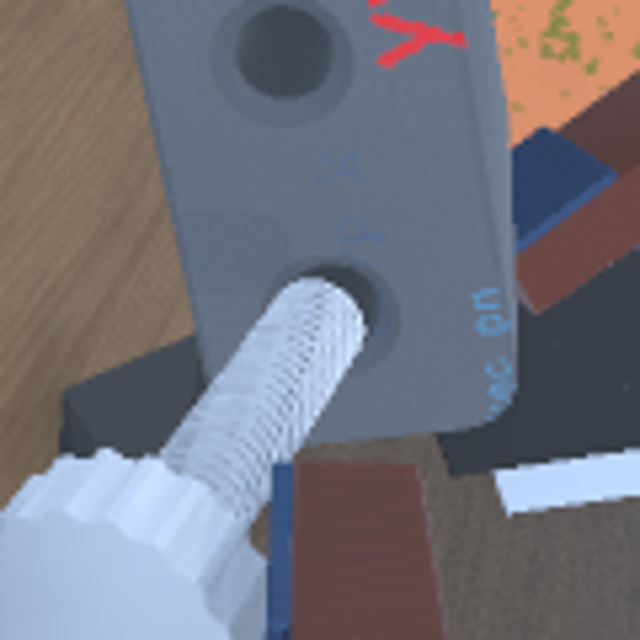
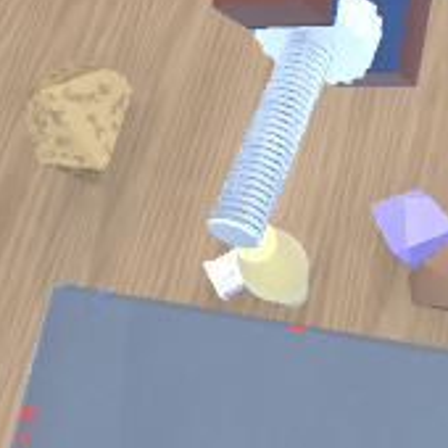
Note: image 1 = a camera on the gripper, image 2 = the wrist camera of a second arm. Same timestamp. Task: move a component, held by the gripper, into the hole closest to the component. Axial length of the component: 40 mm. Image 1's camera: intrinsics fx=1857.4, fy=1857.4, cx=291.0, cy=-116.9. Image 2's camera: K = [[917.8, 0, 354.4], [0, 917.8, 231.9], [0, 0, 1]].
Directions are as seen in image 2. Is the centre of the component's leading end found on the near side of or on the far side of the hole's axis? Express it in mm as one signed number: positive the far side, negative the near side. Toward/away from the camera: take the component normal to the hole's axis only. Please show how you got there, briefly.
Image 2: tip at (232, 235), hole at (176, 311)
Image 1: tip at (319, 321), hole at (331, 317)
Let g be the gap along the axis, d the offset away from image 2's camera, and s the offset to the right in image 2
s ≈ 5.2 mm
In image 2 it looks 11.9 mm out along the axis: 1.0 g - 0.07 d = 11.9
In image 1 it looks -0.9 mm across the axis (right is positive): -0.71 d - 0.7 s = -0.9
Solving: g = 11.6 mm, d = -3.9 mm
Answer: -3.9
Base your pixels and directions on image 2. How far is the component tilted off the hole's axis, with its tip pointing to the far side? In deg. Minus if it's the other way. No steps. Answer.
-12
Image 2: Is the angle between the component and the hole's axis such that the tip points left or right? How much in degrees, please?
left, 9 degrees
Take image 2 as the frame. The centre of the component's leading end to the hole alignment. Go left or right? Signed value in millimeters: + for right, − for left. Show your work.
Tip at (232, 235), hole at (176, 311)
Gap along the axis ≈ 11.6 mm
Pushed straight in, it lands at (214, 317)
Its miss has a component of 38.3 px right
Scale that way ≈ 7.3 px/mm
Offset = 38.3 / 7.3 = 5.2 mm
Answer: -5.2
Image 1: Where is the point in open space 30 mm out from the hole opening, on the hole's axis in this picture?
(299, 536)
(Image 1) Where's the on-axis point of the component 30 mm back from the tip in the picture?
(165, 546)
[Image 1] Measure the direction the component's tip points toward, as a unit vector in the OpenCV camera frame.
[0.35, -0.28, 0.89]
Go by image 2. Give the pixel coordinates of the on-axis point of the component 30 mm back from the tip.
(302, 65)
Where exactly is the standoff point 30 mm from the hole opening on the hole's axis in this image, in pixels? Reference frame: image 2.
(223, 110)
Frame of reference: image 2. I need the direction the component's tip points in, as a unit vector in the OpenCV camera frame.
[-0.30, 0.86, -0.40]
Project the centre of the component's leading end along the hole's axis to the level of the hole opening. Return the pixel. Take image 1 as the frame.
(330, 250)
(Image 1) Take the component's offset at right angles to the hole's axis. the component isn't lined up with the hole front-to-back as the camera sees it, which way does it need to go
back, away from the camera
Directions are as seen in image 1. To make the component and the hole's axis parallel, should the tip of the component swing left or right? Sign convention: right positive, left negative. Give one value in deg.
-15
